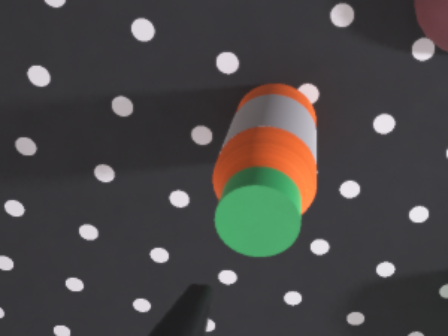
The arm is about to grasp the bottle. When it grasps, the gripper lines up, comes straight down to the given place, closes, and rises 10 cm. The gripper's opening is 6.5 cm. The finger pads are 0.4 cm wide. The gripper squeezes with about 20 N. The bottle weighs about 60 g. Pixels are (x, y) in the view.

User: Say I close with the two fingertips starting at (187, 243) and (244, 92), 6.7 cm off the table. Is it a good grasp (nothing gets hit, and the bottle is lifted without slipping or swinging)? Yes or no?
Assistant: No
